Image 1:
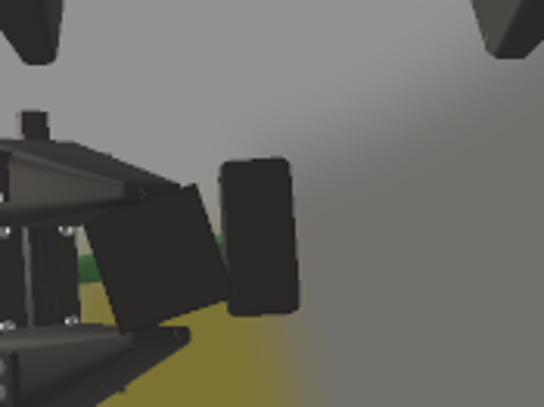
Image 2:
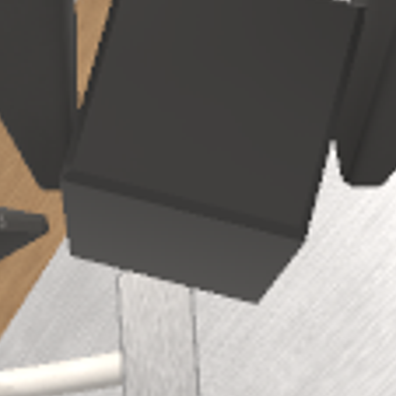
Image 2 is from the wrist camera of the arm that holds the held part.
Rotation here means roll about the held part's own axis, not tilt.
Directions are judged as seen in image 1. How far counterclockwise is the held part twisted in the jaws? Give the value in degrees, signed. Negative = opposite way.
15

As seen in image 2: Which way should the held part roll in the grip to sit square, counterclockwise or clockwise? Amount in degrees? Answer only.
15° counterclockwise

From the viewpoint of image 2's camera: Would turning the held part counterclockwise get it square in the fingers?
Yes
